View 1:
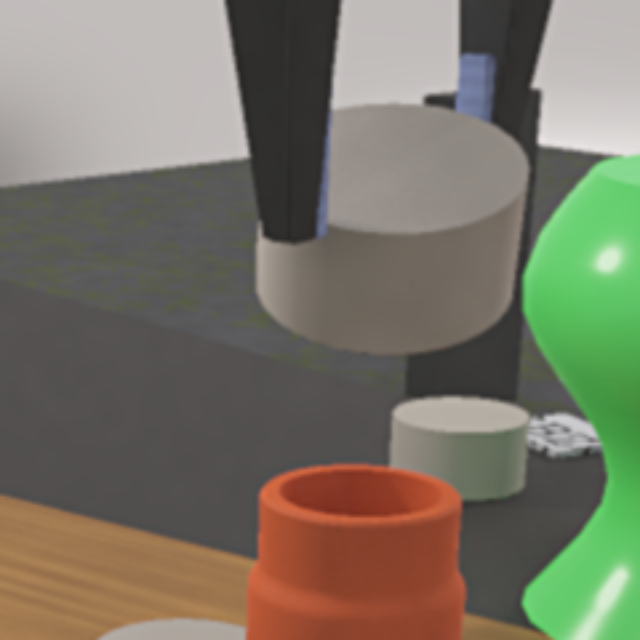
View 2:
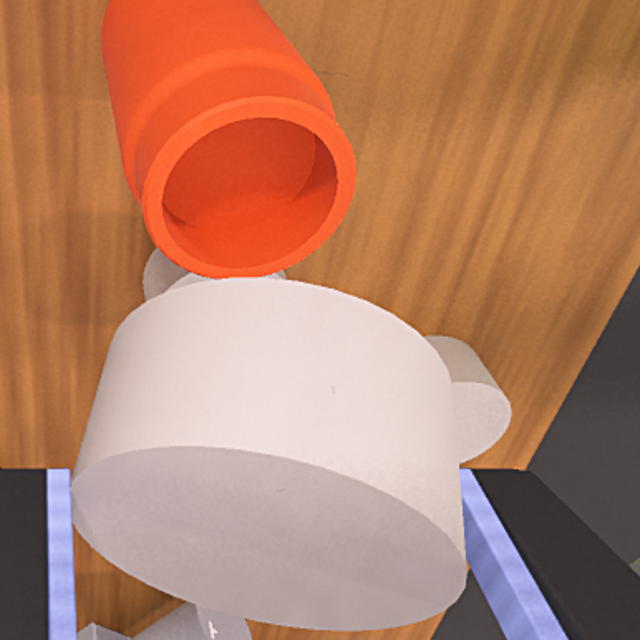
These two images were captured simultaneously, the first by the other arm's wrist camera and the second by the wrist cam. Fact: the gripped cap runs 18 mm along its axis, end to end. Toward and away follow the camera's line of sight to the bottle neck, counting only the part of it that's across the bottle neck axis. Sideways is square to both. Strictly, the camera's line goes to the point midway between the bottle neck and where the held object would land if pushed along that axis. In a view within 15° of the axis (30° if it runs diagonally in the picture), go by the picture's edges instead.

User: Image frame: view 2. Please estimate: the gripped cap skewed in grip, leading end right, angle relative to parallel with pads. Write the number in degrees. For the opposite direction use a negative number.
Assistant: 16
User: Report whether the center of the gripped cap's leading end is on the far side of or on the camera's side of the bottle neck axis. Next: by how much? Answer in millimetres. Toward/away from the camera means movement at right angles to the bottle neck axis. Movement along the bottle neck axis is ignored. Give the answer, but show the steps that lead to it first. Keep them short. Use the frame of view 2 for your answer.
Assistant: View 2: leading end at (268, 387), bottle neck at (248, 198)
View 1: leading end at (383, 284), bottle neck at (360, 492)
Let g be the gap along the axis, d the offset away from view 2's camera, and s the offset to the right in view 2
s ≈ -5.9 mm
In view 2 it looks 19.5 mm out along the axis: 0.56 g + 0.83 d + 0.04 s = 19.5
In view 1 it looks 28.8 mm out along the axis: 0.96 g - 0.04 d + 0.29 s = 28.8
Solving: g = 31.9 mm, d = 2.3 mm
Final answer: 2.3 mm to the far side
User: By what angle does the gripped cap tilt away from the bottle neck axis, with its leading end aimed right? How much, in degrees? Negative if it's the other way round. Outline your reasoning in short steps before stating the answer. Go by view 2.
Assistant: Leading end at (268, 387)
10 mm back along its center line: (258, 470)
If it were straight, that would be at (293, 461)
The difference has a component of 36.2 px left
At about 10.46 px/mm, that's 36.2 / 10.46 = 3.5 mm
Its back end leans asin(3.5 / 10) = 20° that way, so its leading end points right
Final answer: 20
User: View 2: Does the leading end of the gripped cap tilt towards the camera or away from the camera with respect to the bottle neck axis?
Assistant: Towards
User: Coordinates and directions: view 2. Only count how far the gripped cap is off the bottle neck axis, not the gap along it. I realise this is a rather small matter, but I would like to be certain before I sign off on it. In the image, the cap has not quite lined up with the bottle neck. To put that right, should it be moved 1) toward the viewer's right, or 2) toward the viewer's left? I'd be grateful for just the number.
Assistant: 1
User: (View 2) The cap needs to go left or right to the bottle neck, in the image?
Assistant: Right
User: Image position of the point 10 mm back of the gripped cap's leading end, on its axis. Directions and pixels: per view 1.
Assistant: (388, 220)
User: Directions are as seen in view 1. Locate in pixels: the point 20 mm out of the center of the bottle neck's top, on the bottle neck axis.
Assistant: (367, 359)
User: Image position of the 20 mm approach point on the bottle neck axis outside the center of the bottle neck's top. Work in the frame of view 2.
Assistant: (287, 285)
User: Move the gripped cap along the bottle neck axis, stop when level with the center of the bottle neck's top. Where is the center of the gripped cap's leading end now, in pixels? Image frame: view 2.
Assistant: (212, 226)
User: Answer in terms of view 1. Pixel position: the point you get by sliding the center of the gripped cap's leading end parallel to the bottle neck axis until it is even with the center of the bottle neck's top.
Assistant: (370, 505)
